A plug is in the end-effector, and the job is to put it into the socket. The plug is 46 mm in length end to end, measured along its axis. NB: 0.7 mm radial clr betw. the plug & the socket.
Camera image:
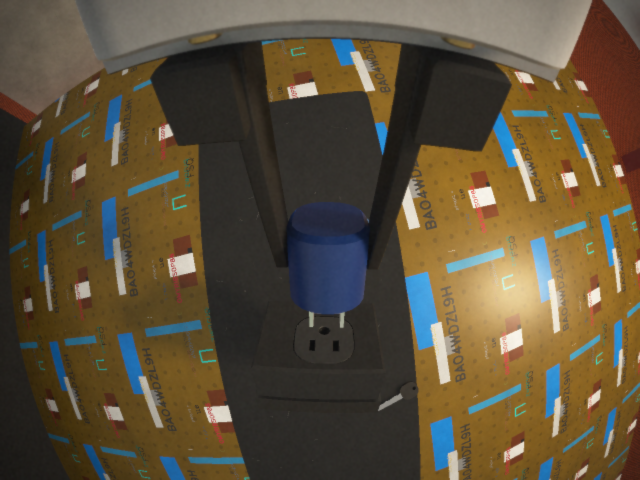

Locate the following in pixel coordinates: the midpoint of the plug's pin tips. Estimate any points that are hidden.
[326, 315]
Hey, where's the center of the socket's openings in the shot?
[324, 338]
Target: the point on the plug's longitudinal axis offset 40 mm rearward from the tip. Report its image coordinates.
[328, 232]
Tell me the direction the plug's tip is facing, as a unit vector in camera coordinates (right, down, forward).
[-0.01, 0.89, 0.46]
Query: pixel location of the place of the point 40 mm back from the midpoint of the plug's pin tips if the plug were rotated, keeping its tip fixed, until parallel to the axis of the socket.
[328, 234]
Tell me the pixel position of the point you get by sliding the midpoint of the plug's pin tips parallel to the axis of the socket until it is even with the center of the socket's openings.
[325, 356]
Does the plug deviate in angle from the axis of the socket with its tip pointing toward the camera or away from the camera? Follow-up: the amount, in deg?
Toward, 3°
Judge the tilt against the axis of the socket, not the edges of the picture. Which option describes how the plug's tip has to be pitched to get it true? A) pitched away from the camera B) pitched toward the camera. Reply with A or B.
A
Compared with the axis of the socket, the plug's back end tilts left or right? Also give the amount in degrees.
0°
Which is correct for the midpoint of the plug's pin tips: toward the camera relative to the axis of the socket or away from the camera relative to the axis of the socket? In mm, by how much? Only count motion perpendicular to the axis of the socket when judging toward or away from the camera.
Toward, 13 mm
